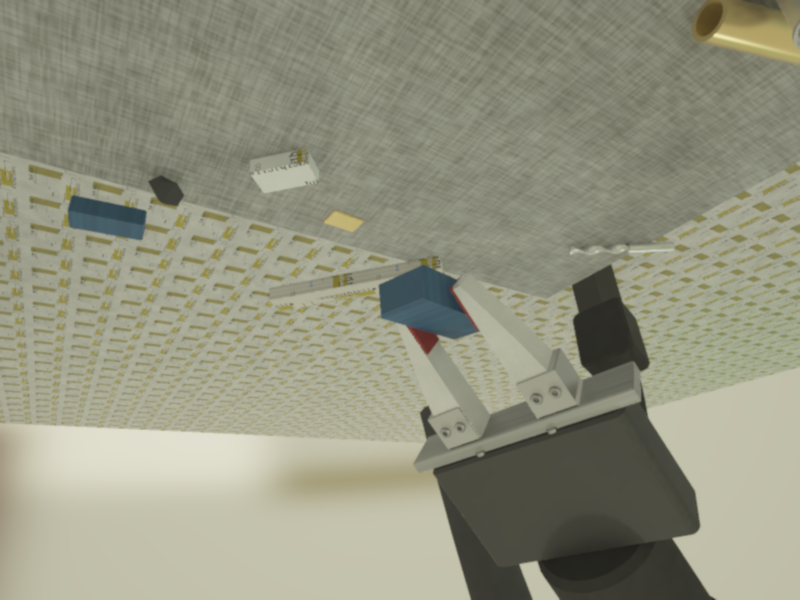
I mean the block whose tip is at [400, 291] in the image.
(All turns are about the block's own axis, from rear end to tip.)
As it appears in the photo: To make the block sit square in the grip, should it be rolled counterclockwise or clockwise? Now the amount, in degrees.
counterclockwise, 7.9 degrees
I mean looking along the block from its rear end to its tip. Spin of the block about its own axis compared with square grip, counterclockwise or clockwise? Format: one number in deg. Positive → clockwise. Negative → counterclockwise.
-7.9
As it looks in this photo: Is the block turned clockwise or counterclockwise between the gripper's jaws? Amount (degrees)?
clockwise, 7.9 degrees
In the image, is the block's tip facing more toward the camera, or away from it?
toward
